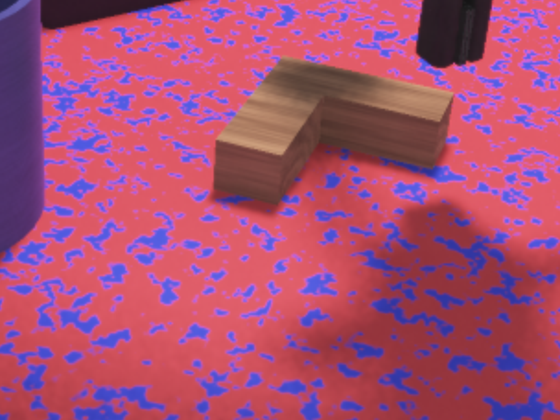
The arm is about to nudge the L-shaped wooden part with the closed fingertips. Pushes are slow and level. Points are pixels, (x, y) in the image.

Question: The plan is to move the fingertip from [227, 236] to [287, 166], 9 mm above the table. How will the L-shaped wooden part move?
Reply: It slides along with almost no turn.
